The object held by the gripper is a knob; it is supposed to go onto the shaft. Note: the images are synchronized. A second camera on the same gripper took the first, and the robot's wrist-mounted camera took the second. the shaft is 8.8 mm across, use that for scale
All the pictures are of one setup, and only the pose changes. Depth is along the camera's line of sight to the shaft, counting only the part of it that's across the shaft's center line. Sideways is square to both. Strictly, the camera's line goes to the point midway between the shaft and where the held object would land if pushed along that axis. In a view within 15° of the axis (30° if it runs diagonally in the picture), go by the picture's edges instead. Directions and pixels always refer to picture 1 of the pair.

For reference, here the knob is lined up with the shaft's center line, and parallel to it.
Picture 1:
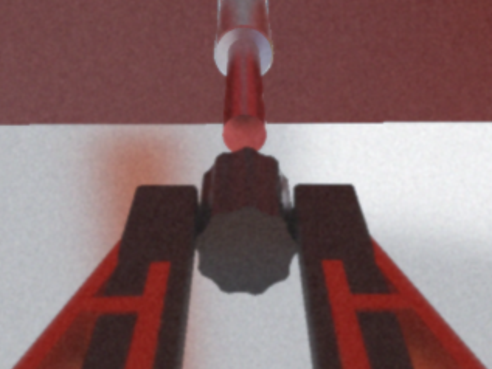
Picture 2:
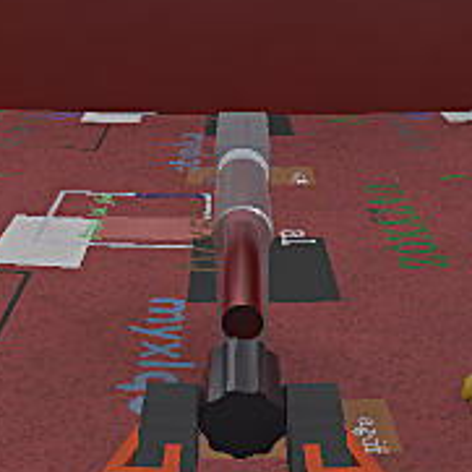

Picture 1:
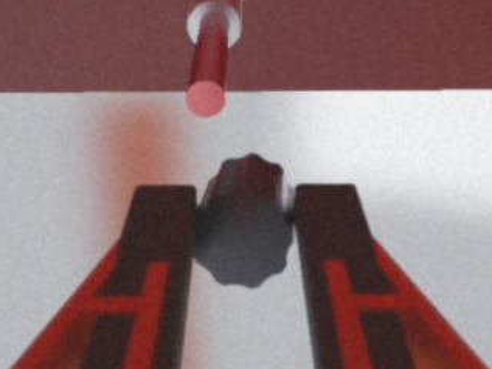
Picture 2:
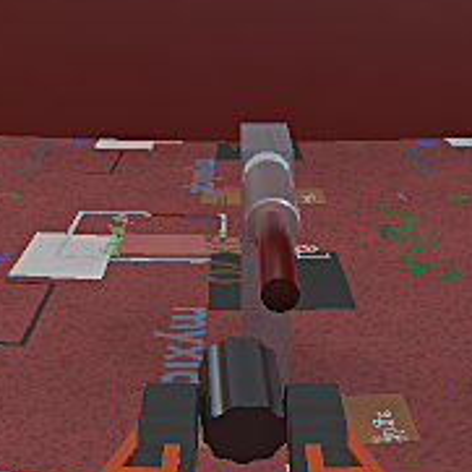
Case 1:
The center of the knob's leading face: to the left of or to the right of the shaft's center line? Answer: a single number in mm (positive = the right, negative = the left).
9.4

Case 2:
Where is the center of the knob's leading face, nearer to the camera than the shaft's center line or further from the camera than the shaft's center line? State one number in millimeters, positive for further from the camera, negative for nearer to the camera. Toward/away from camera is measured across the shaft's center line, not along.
0.3
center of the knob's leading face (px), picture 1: [250, 194]
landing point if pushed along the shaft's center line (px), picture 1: [248, 102]
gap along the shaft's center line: 37.9 mm

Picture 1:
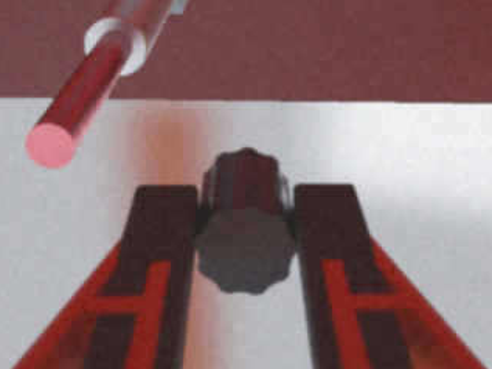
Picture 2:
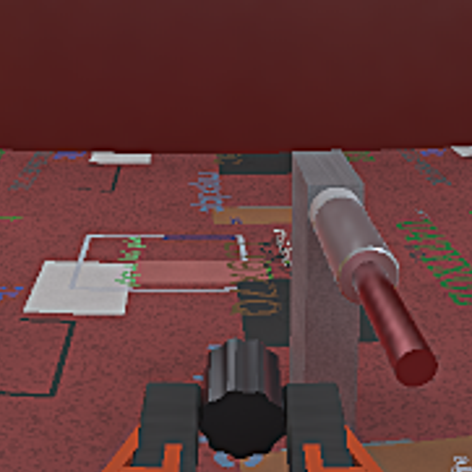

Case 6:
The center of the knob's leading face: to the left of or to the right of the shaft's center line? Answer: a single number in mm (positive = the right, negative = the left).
33.9
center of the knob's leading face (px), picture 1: [245, 185]
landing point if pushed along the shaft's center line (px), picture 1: [246, 169]
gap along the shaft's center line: 5.3 mm

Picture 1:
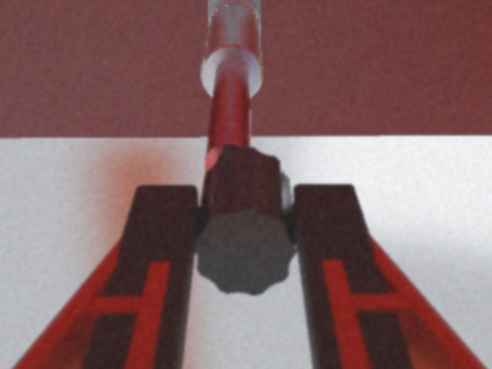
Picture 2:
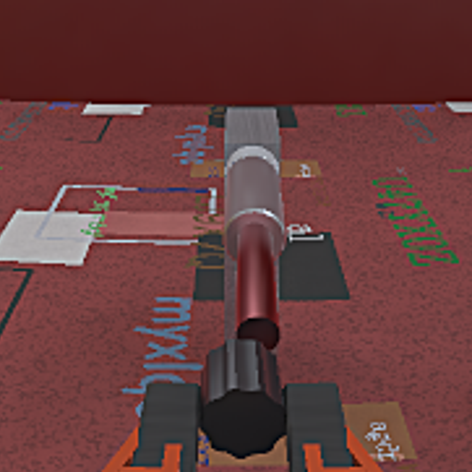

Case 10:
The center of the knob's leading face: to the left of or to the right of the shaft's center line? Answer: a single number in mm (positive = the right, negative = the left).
3.3

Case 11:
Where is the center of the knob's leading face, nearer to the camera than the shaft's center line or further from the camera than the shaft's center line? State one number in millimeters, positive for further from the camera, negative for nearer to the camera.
-1.9
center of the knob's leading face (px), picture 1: [246, 184]
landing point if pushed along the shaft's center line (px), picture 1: [246, 156]
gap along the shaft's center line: 11.2 mm

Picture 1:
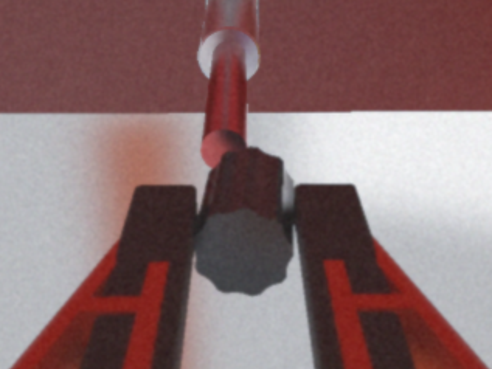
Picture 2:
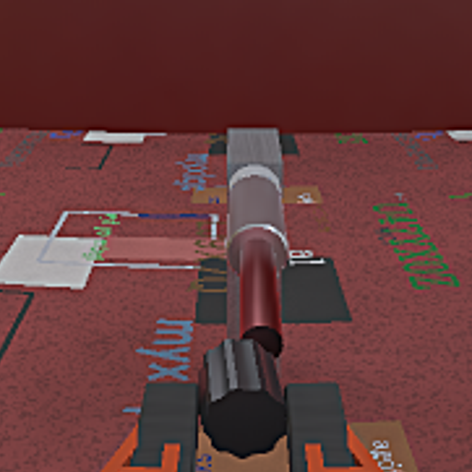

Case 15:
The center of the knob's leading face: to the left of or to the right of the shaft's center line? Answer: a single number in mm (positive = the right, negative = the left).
4.7

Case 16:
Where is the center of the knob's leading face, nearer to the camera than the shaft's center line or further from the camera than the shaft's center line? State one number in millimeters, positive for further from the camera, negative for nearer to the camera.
0.1
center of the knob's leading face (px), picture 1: [250, 184]
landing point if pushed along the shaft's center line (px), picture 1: [249, 151]
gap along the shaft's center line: 12.1 mm

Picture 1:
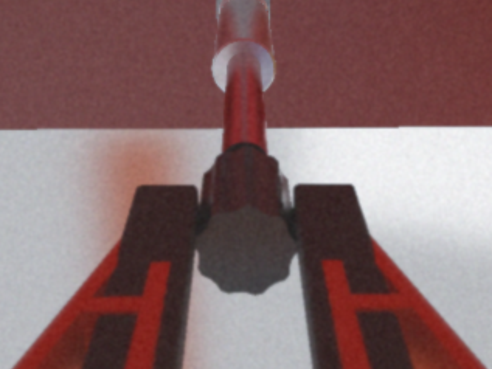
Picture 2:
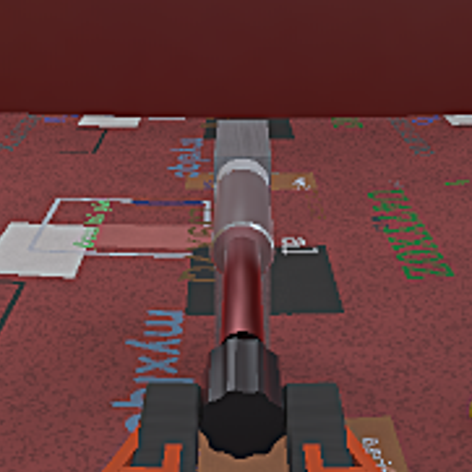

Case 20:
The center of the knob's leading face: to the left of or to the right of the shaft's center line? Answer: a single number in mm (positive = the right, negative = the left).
0.0

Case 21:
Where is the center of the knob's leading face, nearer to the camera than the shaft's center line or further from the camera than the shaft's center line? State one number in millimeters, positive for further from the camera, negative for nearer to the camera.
0.0
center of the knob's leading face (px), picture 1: [245, 185]
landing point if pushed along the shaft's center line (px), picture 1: [244, 163]
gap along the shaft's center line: 8.1 mm
